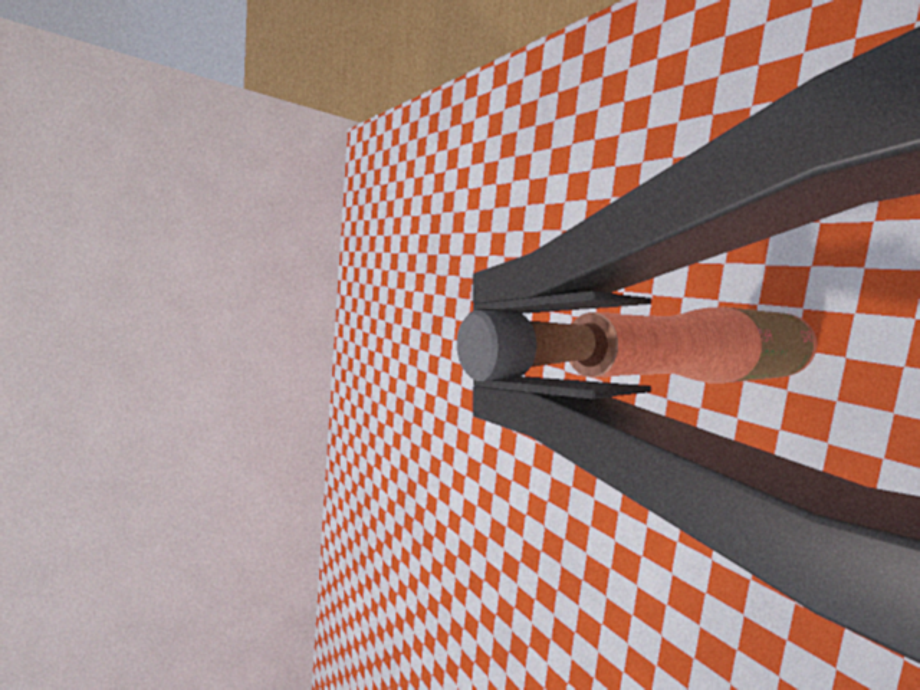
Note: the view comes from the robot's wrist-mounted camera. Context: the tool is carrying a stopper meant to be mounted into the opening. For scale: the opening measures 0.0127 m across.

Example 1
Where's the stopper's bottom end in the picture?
(581, 342)
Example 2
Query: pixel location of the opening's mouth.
(589, 344)
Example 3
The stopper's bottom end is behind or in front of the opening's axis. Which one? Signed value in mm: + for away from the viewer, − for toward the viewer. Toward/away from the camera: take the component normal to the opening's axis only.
0.4
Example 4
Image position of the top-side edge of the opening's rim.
(589, 322)
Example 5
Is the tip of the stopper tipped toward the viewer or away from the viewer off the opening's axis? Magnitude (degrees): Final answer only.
4 deg toward
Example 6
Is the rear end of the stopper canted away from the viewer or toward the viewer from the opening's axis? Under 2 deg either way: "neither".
Away
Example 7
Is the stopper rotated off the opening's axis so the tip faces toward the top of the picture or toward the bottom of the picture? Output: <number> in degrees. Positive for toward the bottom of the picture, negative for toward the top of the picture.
-2
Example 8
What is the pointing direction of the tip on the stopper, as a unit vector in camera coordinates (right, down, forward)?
[0.84, -0.03, 0.54]
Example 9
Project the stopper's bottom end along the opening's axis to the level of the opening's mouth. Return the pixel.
(588, 342)
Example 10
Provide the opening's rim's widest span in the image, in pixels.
44
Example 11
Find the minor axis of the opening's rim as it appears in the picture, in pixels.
36
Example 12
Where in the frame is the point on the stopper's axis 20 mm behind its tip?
(526, 343)
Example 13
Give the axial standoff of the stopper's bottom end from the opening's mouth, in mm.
2.9
